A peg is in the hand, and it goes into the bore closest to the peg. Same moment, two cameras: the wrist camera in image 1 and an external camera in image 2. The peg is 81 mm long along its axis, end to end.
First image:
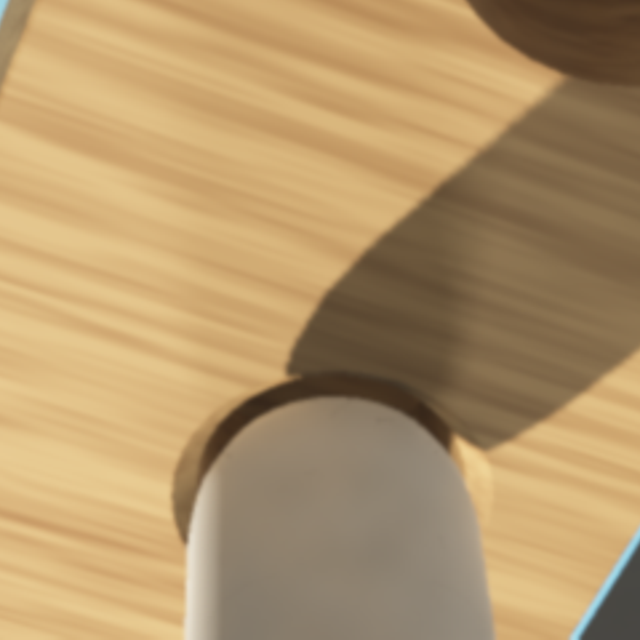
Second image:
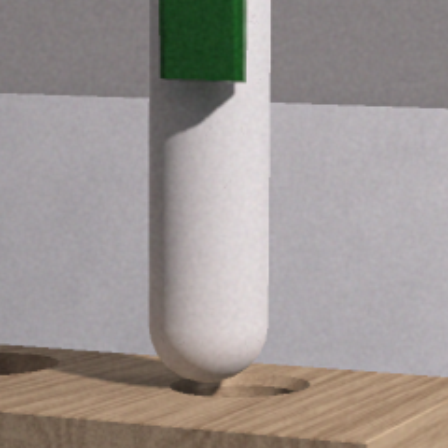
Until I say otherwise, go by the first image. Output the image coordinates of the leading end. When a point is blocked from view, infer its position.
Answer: (329, 449)
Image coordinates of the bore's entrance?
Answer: (332, 499)
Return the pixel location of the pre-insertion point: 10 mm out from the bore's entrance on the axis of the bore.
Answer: (335, 593)
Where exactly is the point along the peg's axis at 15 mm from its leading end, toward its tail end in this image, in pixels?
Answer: (337, 593)
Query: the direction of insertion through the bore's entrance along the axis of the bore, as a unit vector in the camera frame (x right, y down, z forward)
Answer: [-0.01, -0.44, 0.90]
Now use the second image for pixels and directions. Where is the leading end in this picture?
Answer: (208, 380)
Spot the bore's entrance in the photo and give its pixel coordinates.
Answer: (240, 384)
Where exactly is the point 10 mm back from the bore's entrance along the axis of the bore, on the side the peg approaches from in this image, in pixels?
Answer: (241, 331)
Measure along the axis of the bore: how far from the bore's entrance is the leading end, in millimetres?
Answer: 0.8 mm
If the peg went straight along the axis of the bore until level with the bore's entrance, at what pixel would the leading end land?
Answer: (208, 385)
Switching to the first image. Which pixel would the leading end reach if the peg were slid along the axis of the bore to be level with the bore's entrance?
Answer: (329, 441)
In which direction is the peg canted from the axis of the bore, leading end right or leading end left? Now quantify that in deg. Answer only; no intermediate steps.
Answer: left, 1°
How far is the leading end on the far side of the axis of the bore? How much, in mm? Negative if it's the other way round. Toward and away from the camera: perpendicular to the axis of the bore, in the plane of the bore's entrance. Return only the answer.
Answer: -5.8
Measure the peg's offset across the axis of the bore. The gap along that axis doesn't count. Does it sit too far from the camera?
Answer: No.
